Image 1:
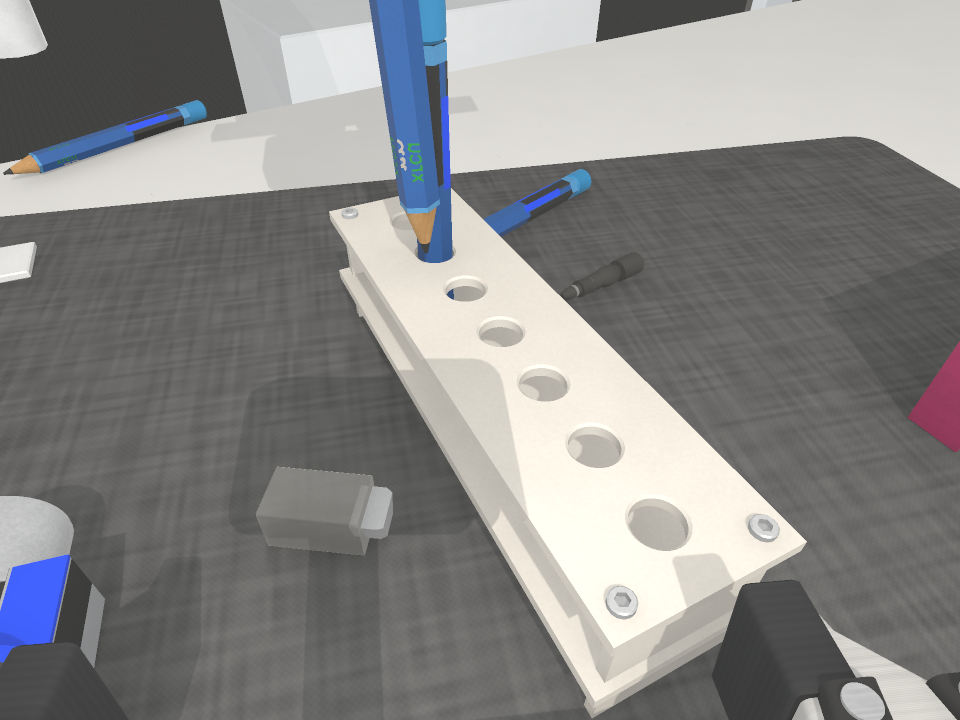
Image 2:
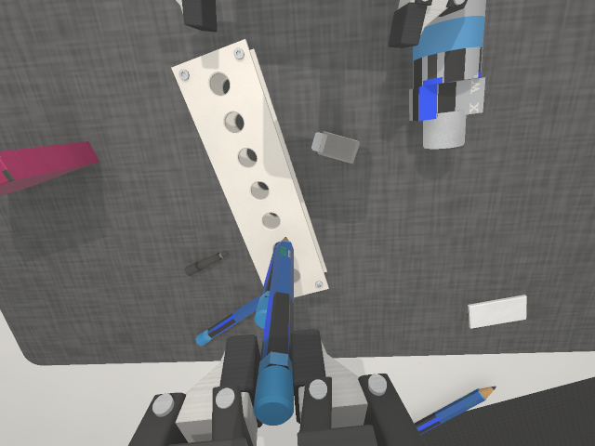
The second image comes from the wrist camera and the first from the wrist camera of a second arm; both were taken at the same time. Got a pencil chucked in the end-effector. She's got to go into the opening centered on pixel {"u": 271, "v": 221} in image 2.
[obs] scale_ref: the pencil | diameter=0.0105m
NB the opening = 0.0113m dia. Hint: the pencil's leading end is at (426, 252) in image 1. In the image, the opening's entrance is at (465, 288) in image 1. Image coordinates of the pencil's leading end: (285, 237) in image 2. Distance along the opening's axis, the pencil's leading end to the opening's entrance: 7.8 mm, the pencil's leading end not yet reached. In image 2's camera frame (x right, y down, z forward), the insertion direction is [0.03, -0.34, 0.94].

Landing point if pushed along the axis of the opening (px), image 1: (427, 275)
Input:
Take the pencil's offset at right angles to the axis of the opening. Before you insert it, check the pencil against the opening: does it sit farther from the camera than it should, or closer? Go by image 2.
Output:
Farther
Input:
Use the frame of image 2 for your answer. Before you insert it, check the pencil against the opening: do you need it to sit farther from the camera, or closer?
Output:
Closer
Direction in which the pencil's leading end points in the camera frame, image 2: [-0.03, -0.34, 0.94]
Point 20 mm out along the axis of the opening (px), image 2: (266, 233)
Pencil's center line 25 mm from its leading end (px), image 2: (284, 256)
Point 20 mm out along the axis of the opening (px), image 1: (464, 224)
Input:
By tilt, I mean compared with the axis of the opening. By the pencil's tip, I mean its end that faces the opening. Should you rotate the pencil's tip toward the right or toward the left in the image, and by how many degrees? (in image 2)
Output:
Toward the right, 3°
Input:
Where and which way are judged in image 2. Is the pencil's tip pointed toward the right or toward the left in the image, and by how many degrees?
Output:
Toward the left, 3°
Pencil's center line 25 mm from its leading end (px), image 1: (415, 167)
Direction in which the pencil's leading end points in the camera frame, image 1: [0.05, 0.74, 0.67]
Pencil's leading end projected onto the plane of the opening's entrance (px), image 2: (286, 232)
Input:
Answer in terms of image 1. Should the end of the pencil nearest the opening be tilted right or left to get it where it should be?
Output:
left
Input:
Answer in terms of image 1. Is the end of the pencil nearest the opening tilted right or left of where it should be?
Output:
right
